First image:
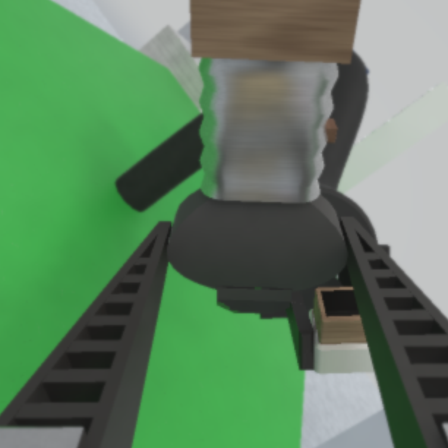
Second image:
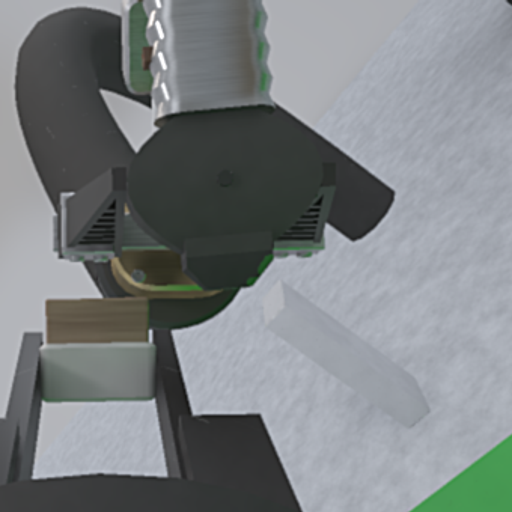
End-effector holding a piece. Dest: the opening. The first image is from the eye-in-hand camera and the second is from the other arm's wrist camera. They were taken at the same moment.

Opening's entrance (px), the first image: (357, 302)
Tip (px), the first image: (252, 306)
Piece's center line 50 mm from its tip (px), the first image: (262, 158)
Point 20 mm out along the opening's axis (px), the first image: (364, 251)
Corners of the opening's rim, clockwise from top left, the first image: (320, 290), (386, 288), (396, 314), (326, 316)
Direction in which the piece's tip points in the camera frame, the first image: [-0.04, 0.84, 0.54]
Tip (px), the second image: (228, 288)
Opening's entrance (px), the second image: (96, 299)
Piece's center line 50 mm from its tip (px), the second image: (211, 83)
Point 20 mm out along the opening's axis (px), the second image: (95, 216)
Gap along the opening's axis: 2.3 mm
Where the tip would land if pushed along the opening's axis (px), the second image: (228, 298)
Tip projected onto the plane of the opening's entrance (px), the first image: (252, 311)
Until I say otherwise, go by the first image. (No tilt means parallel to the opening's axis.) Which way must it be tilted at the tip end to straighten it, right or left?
right
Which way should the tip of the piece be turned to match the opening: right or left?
Right
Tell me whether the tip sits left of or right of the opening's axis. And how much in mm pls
Left, 31.4 mm
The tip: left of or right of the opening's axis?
Left
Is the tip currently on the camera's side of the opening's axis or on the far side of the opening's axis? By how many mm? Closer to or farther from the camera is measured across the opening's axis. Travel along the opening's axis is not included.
Camera's side, 8.1 mm
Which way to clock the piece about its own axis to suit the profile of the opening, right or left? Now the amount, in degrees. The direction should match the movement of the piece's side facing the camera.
Right, 1°
